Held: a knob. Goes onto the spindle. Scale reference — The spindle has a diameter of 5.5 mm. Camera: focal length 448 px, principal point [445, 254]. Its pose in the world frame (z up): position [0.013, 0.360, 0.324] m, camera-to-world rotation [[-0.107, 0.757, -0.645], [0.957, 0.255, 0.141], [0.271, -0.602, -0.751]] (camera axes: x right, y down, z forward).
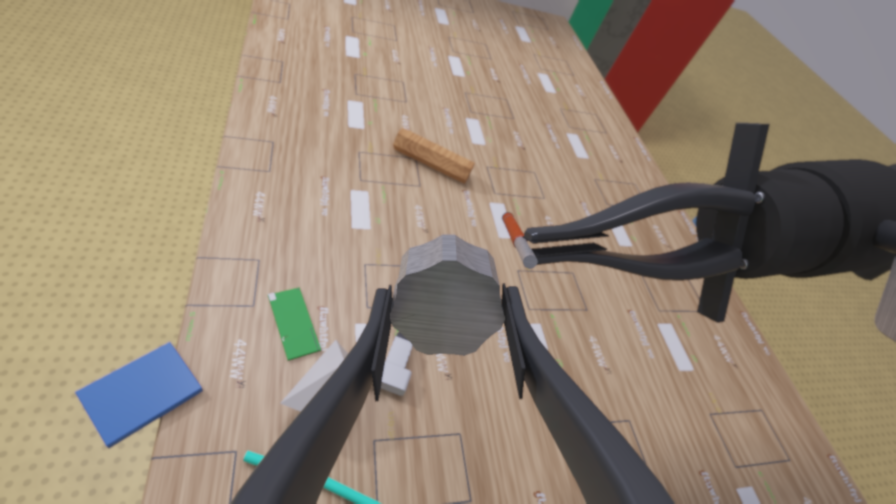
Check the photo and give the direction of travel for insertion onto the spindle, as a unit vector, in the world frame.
[-0.83, 0.11, -0.55]
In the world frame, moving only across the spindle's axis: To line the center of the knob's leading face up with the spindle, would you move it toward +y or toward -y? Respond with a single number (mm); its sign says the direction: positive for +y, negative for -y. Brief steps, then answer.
Move to the right ≈ 30.0 mm, along [-0.19, 0.87, 0.45]
Move away from the viewer ≈ 7.3 mm, along [0.53, 0.48, -0.70]
y: 30.0 × 0.87 + 7.3 × 0.48 = 29.6 mm
So: 29.6
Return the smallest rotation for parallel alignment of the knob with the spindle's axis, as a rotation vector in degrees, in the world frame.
[2, -11, -6]
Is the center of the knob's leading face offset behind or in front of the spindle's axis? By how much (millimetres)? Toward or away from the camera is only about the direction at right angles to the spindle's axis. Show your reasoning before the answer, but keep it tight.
Leading end at [447, 281], spindle at [530, 262]
Gap along the axis ≈ 26.8 mm
Pushed straight on, it lands at [449, 259]
Its miss has a component of 18.2 px toward the viewer
Scale that way ≈ 2.5 px/mm
Offset = 18.2 / 2.5 = 7.3 mm
So: in front, 7.3 mm
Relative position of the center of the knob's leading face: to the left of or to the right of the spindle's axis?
left
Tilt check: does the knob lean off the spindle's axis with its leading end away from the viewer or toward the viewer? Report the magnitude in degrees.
toward, 12°
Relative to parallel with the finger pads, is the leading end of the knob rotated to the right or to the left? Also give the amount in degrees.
0°
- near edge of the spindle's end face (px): [528, 255]
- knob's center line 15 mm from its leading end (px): [447, 307]
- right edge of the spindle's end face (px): [537, 260]
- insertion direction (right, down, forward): [0.04, -0.26, 0.96]
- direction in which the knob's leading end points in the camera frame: [0.00, -0.46, 0.89]
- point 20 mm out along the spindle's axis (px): [538, 278]
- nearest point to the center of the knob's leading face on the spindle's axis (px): [541, 285]
